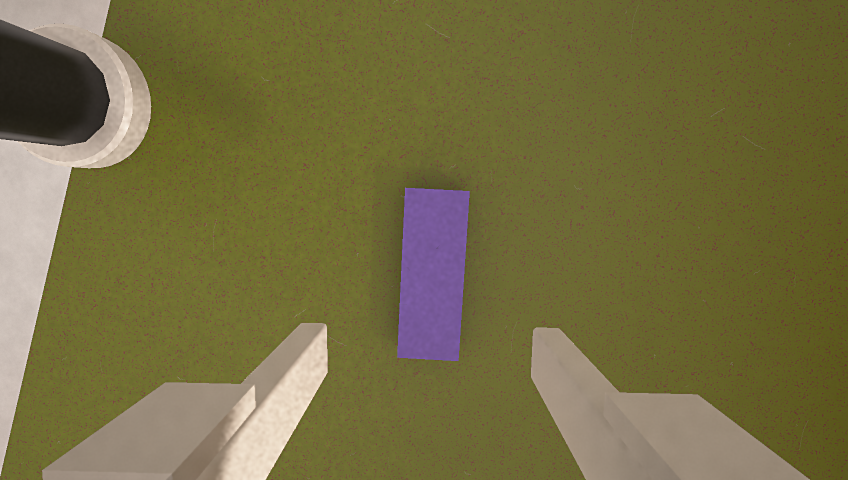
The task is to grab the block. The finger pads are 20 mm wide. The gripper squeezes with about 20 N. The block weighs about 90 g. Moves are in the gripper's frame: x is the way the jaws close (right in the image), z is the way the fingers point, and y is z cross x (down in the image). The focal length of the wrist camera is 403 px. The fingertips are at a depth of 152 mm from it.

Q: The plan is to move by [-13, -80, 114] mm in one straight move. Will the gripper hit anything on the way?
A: No
